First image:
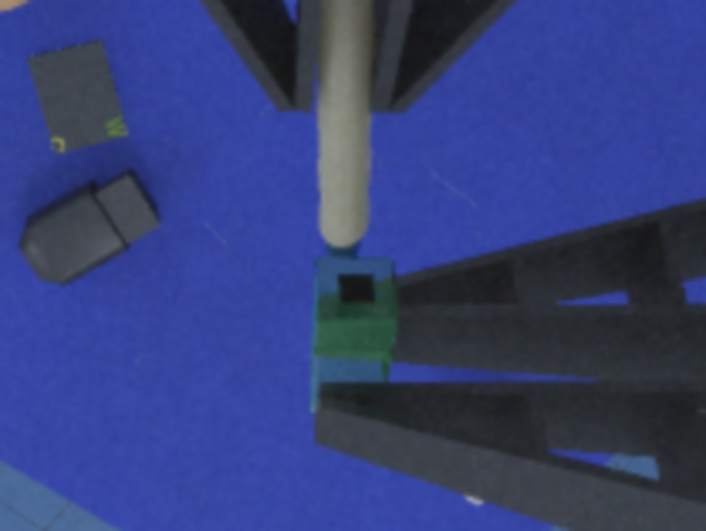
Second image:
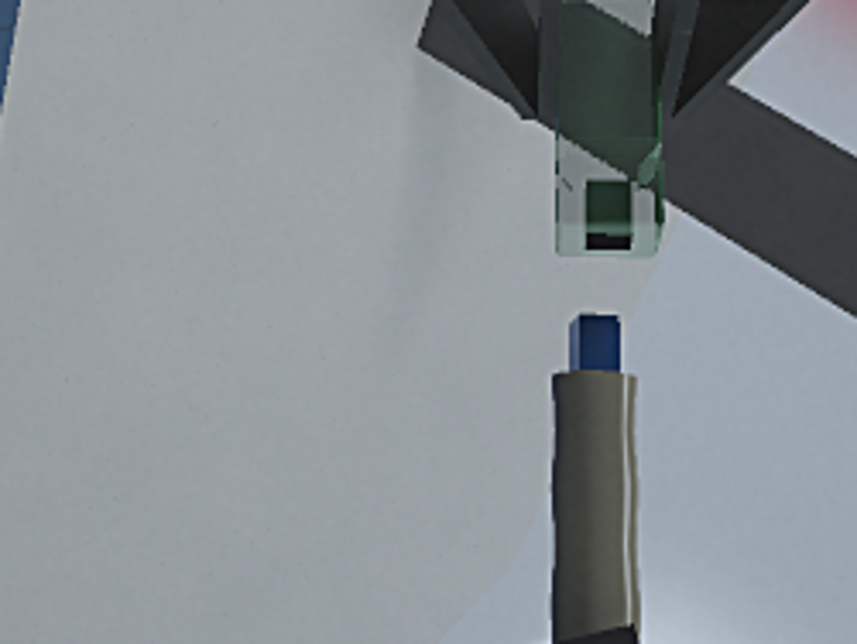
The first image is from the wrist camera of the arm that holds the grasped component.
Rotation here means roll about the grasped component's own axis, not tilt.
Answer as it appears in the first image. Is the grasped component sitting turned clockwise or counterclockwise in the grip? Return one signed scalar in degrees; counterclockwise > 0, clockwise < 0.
-13

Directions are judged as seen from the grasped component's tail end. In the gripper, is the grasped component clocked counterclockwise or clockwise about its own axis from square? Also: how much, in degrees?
13 degrees clockwise

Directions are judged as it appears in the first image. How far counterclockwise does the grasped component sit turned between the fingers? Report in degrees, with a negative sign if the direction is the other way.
-13
